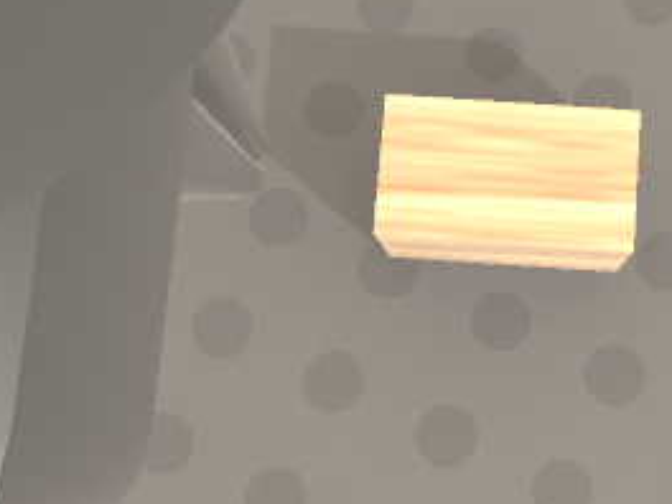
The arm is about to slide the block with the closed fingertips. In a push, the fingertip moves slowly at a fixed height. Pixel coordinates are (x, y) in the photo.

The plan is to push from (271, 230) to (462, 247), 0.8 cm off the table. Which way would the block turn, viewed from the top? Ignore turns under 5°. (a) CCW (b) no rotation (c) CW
a

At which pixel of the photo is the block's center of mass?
(507, 188)
